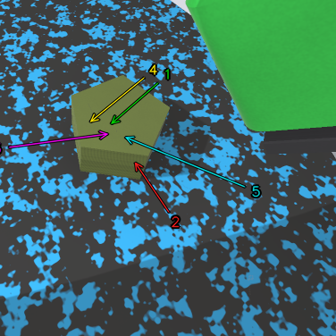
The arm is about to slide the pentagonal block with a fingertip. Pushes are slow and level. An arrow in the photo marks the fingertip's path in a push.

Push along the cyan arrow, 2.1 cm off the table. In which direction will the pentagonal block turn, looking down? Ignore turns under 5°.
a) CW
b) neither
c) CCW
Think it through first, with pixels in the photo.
The push goes from (244, 186) to (126, 137).
In the photo, it goes mostly left.
The center of mass is at (116, 128). Projected to the push's height, it's at (117, 120).
The push's line passes below the center of mass.
Pushing left, below the center of mass, turns it clockwise.
Answer: a
